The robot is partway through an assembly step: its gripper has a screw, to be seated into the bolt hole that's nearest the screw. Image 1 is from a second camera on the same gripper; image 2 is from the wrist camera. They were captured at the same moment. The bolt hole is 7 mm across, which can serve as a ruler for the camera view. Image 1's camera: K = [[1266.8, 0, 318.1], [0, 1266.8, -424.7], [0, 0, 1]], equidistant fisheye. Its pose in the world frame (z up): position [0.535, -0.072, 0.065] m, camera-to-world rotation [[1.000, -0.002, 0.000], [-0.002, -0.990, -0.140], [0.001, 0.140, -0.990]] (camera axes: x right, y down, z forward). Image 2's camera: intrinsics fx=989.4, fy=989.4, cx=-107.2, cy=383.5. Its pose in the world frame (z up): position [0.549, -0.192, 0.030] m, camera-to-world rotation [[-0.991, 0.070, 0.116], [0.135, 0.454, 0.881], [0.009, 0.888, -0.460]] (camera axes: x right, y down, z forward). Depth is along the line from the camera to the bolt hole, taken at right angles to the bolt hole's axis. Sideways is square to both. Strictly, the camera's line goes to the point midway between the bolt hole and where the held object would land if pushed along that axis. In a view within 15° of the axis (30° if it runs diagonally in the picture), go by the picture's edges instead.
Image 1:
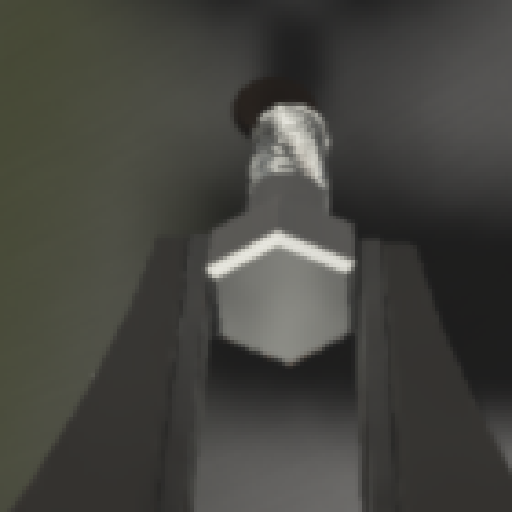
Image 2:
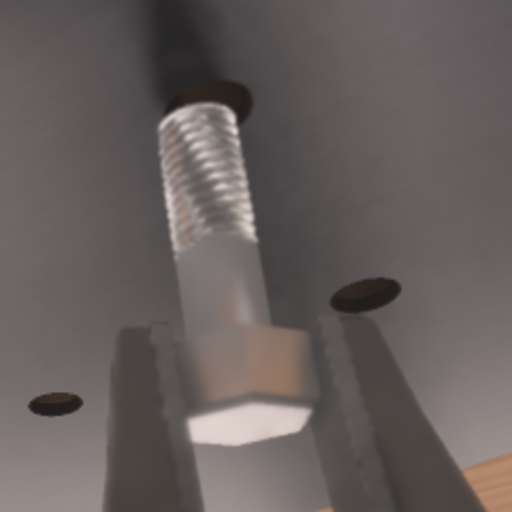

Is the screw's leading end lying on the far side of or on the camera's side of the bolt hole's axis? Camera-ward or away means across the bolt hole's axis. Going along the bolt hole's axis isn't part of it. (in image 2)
camera's side
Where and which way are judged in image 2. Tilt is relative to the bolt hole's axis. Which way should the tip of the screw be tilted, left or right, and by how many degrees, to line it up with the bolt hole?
Left, 2 degrees
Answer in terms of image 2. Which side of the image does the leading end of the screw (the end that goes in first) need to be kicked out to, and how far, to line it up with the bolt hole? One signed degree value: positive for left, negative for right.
2°
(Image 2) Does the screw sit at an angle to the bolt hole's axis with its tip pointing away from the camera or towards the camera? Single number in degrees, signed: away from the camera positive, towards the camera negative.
-6
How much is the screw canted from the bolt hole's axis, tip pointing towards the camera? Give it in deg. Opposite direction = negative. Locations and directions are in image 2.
6
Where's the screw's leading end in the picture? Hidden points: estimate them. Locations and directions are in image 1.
[291, 134]
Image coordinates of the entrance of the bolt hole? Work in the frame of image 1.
[274, 112]
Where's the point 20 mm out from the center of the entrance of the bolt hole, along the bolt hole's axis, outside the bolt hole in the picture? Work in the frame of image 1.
[265, 262]
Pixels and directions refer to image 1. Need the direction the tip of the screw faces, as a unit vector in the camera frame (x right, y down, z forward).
[0.00, -0.03, 1.00]
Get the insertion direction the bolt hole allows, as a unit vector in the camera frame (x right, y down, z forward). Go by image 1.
[0.00, -0.14, 0.99]
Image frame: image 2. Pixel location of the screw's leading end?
[195, 124]
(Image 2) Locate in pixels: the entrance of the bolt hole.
[208, 111]
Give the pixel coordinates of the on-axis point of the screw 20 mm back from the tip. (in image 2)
[233, 359]
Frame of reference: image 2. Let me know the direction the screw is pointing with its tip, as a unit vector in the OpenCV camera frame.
[-0.03, -0.93, 0.36]
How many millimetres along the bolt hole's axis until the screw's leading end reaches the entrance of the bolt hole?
2.0 mm
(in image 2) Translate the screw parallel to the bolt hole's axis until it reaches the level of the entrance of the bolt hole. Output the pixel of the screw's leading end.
[191, 105]
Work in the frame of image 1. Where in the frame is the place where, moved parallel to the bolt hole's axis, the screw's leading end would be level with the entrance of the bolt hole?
[291, 122]
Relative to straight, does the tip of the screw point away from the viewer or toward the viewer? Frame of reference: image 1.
away
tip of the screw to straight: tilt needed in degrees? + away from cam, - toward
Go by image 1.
-6°
